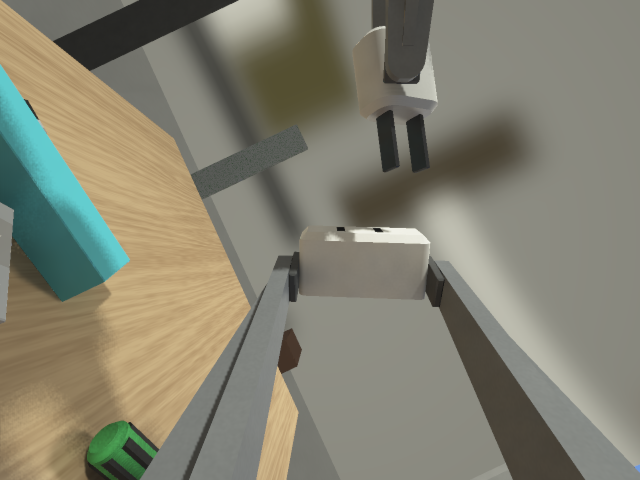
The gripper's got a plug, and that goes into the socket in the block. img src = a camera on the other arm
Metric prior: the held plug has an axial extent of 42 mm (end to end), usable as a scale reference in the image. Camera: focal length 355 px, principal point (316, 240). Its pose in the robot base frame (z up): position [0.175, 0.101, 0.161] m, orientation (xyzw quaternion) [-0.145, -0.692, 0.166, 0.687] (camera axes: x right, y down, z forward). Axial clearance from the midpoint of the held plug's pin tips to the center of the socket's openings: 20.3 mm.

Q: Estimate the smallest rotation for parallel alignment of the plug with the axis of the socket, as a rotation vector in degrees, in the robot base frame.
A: [-8, 5, 15]
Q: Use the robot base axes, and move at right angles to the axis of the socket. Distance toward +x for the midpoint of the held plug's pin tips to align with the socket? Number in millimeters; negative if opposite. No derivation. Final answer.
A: -4.4
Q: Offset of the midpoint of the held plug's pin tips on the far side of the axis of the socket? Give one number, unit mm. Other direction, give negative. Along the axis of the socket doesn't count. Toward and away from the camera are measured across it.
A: -2.3
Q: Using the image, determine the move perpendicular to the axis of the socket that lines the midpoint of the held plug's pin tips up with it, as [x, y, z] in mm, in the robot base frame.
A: [-4.4, -7.1, -11.5]
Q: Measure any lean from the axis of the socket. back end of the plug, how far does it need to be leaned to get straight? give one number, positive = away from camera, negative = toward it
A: -14.1°
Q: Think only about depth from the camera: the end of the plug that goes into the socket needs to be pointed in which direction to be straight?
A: Away from the camera
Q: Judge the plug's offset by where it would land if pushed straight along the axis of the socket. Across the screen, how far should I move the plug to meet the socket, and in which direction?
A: 14.1 mm to the left
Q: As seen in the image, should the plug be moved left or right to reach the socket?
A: Left
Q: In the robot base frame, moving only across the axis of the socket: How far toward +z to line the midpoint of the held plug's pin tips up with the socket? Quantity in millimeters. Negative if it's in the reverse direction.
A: -11.5
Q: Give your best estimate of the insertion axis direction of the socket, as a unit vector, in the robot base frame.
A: [-0.25, 0.86, -0.44]
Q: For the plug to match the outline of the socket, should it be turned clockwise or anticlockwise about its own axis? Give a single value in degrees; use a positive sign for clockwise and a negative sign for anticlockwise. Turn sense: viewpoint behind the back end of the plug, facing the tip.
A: 31.7
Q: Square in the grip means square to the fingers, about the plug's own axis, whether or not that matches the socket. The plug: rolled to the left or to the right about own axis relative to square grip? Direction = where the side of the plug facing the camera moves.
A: right
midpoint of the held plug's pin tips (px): (406, 170)
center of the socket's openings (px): (359, 229)
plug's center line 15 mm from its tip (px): (400, 124)
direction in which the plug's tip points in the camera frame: [0.11, 0.99, -0.05]
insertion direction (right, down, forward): [-0.02, 0.98, 0.22]
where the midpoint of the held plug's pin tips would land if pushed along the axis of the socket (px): (401, 233)
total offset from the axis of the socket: 14.2 mm
